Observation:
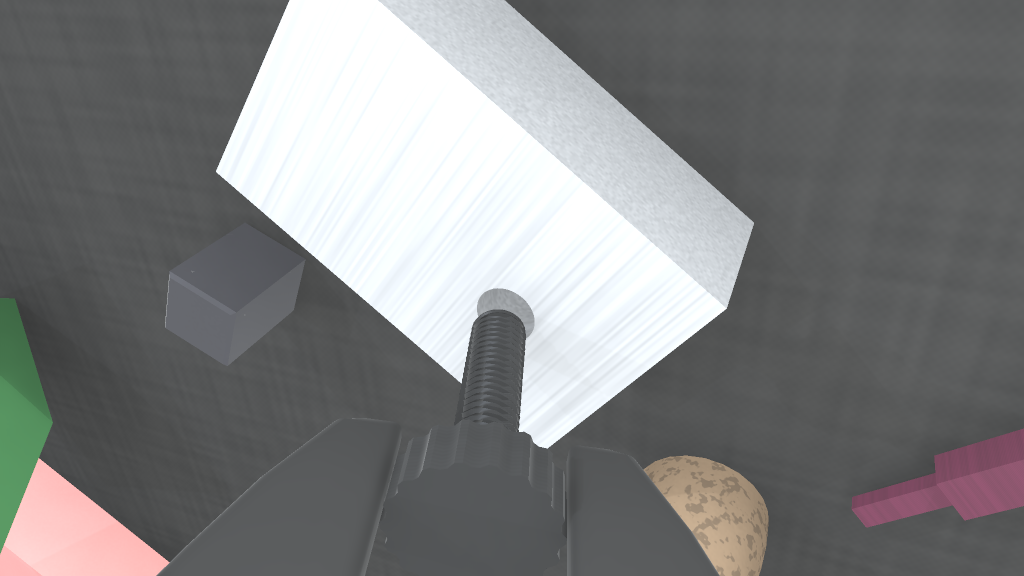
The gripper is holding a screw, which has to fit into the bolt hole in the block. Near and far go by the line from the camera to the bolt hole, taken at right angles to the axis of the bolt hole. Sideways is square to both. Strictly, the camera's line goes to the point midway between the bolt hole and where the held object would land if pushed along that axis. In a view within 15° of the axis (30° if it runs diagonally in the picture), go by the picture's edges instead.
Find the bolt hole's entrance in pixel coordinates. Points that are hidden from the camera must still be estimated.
(505, 315)

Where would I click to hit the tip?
(499, 331)

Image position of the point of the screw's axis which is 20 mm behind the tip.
(487, 421)

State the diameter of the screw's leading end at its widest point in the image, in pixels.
53

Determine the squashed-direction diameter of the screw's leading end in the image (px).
44

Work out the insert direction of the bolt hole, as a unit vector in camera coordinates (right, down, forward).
[0.39, -0.49, 0.78]

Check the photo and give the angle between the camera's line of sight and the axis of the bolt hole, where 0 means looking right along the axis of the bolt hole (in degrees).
41

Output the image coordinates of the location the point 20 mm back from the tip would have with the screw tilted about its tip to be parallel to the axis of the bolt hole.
(434, 417)

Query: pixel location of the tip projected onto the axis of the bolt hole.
(499, 323)

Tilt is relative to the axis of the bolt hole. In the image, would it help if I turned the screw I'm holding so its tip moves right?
Yes

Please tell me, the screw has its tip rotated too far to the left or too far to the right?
Too far to the left.

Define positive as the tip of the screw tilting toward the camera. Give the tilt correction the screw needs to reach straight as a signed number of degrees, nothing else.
12

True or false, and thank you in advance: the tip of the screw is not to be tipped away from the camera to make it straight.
True

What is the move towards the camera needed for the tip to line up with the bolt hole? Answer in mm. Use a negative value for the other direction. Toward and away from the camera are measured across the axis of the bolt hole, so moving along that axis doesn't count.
1.3
